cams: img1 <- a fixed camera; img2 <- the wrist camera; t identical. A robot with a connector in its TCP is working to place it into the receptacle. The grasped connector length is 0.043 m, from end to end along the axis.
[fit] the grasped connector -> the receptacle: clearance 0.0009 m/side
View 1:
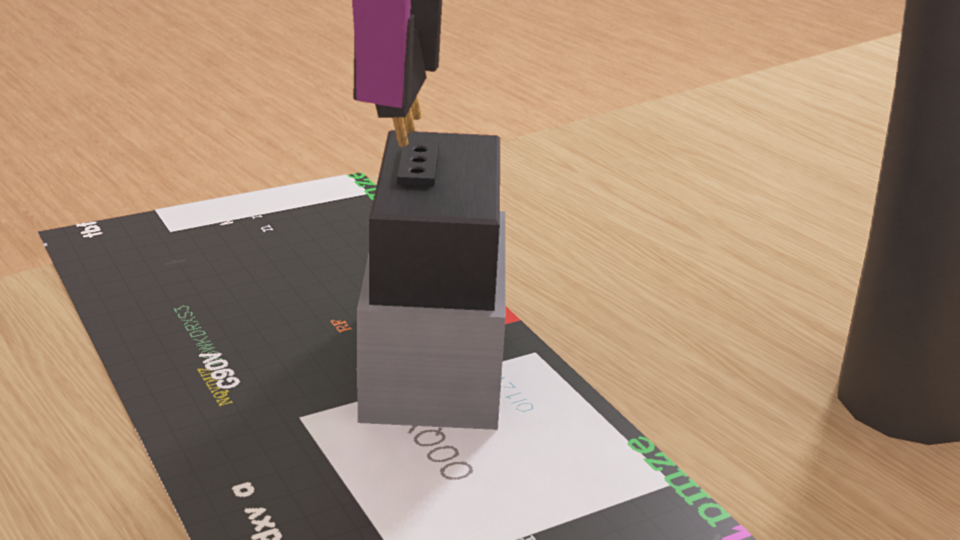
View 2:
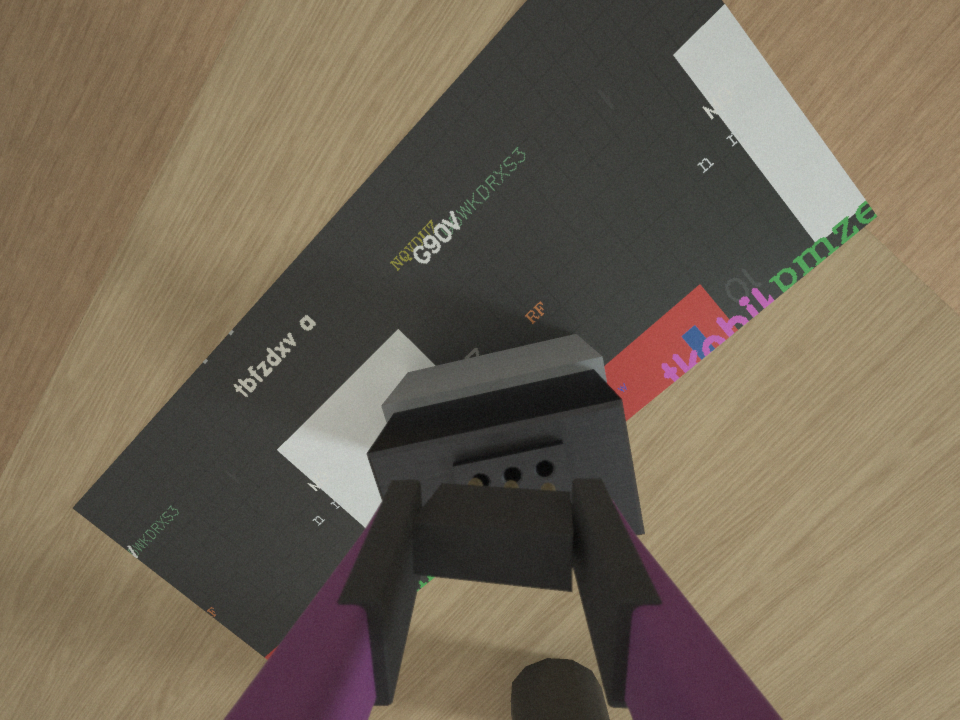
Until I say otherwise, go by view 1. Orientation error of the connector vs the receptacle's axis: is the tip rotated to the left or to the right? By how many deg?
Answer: Right, 12°

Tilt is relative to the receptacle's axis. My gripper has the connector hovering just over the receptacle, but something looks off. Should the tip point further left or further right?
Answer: Further left.

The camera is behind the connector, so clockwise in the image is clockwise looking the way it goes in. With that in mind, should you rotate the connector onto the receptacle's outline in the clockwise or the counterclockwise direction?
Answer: Rotate it in the counterclockwise direction.

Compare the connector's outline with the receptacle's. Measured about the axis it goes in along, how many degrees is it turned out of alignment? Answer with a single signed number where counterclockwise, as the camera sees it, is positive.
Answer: -12 degrees

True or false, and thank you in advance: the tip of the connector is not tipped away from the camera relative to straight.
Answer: False

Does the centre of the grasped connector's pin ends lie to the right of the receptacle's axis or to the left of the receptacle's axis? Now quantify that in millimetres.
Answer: Left, 4 mm

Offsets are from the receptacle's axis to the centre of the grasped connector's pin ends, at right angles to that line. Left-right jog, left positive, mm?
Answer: -4 mm
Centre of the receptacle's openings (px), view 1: (418, 159)
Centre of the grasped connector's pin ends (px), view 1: (410, 130)
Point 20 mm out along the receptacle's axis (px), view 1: (419, 119)
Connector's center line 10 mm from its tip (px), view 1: (406, 111)
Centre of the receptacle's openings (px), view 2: (512, 476)
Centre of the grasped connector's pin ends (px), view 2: (511, 487)
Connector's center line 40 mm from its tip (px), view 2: (491, 548)
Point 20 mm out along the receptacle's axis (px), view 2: (515, 508)
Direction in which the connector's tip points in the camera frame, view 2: [0.19, -0.06, 0.98]
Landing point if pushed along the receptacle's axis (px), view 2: (509, 466)
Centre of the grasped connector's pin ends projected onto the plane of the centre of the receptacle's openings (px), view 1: (409, 158)
